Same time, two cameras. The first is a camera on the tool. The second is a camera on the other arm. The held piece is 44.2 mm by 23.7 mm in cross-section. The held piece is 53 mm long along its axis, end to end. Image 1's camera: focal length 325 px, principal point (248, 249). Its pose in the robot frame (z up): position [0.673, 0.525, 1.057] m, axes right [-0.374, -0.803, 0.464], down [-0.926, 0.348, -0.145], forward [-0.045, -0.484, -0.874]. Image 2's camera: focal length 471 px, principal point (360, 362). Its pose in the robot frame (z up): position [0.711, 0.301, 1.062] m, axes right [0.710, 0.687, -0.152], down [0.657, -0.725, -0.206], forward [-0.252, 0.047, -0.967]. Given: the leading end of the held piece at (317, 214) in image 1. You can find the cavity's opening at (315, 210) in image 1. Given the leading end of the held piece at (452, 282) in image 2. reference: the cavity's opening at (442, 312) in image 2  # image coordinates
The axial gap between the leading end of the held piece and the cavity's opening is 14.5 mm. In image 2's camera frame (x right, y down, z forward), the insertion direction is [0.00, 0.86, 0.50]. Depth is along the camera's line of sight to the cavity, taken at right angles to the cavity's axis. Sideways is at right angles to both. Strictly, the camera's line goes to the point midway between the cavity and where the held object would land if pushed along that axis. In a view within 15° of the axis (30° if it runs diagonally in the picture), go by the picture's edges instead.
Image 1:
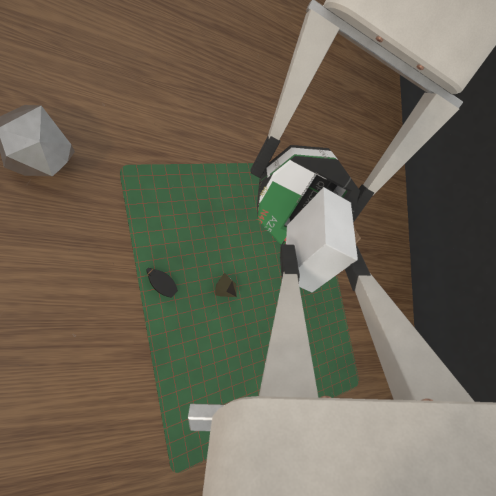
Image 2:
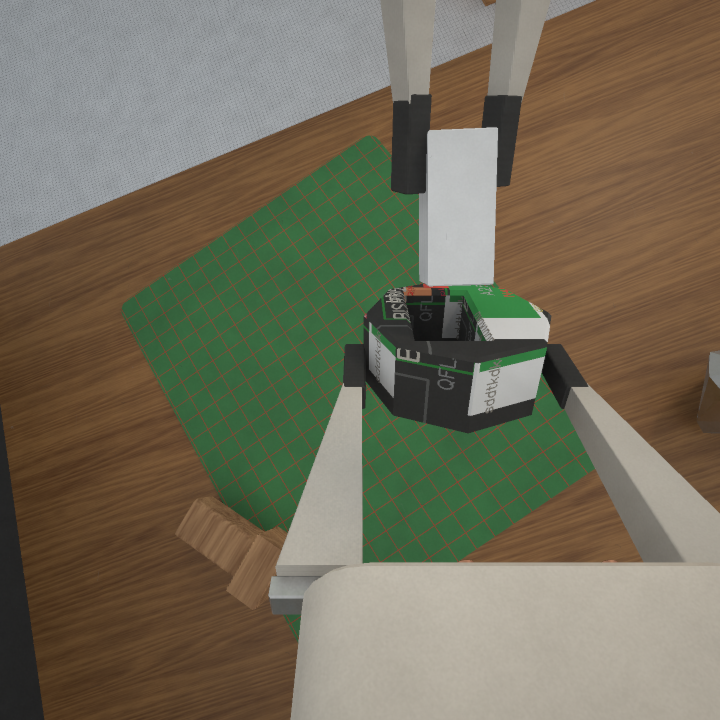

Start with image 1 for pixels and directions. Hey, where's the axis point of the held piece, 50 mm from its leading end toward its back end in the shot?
(318, 266)
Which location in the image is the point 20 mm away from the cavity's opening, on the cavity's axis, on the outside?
(319, 221)
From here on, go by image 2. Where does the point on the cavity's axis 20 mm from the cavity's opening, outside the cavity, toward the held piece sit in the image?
(446, 267)
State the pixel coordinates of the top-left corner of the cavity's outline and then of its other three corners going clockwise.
(404, 291), (463, 291), (488, 338), (415, 338)
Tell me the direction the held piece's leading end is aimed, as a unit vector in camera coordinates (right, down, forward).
[0.03, 0.98, 0.21]
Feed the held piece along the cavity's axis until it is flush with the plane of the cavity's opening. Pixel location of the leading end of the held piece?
(448, 315)
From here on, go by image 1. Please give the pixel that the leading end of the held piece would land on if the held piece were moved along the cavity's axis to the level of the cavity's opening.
(314, 206)
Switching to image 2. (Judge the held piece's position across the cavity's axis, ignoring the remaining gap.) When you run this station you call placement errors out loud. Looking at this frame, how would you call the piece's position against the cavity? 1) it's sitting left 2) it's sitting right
2
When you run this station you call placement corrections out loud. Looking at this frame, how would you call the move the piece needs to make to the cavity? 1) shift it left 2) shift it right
1
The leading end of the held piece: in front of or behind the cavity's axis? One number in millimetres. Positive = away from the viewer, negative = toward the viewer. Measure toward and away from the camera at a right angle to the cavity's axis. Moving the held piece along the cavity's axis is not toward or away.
-2.1
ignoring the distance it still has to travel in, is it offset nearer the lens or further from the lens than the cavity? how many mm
nearer the lens, 2.1 mm
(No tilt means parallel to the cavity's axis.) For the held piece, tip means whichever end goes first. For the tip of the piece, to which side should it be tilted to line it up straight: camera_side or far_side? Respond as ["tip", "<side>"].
["tip", "far_side"]
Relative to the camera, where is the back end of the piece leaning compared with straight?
Away from the camera
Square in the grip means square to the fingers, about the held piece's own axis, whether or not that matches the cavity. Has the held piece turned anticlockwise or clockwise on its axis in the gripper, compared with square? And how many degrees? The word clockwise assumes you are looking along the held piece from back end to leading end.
clockwise, 28.8°
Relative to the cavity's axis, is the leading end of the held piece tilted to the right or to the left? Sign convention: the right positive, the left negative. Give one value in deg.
+5.1
